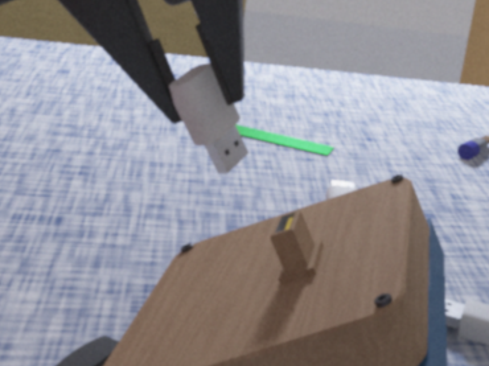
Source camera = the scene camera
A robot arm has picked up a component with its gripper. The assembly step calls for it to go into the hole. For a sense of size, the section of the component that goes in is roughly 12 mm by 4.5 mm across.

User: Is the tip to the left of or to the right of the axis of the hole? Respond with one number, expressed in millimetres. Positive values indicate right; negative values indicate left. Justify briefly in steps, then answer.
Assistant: Tip at [233, 163], hole at [285, 222]
Gap along the axis ≈ 20.6 mm
Pushed straight in, it lands at [258, 220]
Its miss has a component of 23.9 px left
Scale that way ≈ 3.21 px/mm
Offset = 23.9 / 3.21 = 7.4 mm
Answer: -7.4
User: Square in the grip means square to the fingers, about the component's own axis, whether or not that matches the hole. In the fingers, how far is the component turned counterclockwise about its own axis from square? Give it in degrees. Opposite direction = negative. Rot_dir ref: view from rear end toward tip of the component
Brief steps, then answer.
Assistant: Across its tip, its midline runs from [223, 174] to [244, 153]
Square in the fingers, that would run from [230, 172] to [237, 155]
So it's rolled about 26° clockwise
Answer: -26
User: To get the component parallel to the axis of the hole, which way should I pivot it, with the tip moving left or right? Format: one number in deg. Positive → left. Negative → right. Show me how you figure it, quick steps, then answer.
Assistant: Tip at [233, 163]
30 mm back along its center line: [194, 81]
If it were straight, that would be at [197, 78]
The difference has a component of 4.1 px left
At about 3.31 px/mm, that's 4.1 / 3.31 = 1.2 mm
Its rear end leans asin(1.2 / 30) = 2° that way, so its tip points right
Answer: 2
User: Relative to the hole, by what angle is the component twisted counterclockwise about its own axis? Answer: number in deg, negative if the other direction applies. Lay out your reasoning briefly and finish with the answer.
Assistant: Across its tip, its midline runs from [223, 174] to [244, 153]
Matched to the hole, that would run from [230, 172] to [237, 155]
So it's rolled about 26° clockwise
Answer: -26
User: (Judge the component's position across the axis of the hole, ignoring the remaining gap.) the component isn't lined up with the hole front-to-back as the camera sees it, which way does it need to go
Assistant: forward, toward the camera
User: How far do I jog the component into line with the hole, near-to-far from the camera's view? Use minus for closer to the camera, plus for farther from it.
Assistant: -13.0 mm
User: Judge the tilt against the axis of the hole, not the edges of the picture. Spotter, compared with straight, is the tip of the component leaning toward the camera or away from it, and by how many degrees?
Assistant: Away from the camera, 6°
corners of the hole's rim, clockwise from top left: [281, 216], [295, 211], [289, 228], [274, 233]
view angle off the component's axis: 69°
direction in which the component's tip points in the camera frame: [0.34, 0.88, 0.32]
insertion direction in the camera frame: [0.34, 0.92, 0.21]
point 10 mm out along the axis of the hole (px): [273, 194]
